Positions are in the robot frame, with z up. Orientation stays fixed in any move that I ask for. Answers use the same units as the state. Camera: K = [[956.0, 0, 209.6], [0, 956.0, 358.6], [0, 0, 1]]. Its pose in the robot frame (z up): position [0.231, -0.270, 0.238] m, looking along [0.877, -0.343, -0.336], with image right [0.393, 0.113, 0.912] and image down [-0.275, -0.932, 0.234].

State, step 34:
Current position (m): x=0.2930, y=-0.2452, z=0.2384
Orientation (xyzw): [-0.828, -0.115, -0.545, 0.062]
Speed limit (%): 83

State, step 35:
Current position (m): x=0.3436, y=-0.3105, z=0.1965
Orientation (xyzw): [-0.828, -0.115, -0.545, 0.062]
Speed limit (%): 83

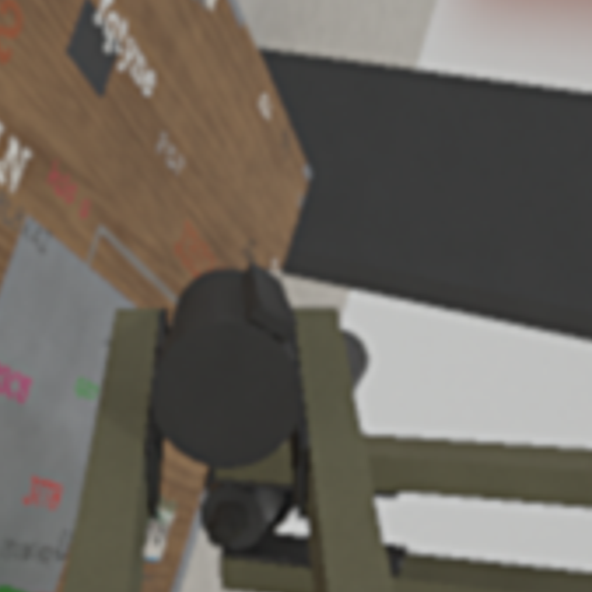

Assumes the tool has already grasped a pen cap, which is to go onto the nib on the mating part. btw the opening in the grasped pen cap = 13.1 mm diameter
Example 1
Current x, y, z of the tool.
x=0.3436, y=-0.3105, z=0.1965
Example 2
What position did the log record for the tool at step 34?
x=0.2930, y=-0.2452, z=0.2384
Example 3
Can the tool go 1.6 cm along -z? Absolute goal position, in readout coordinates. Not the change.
x=0.3436, y=-0.3105, z=0.1805
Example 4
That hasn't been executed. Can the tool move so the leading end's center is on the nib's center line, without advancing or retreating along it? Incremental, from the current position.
x=-0.0021, y=-0.0349, z=0.0029
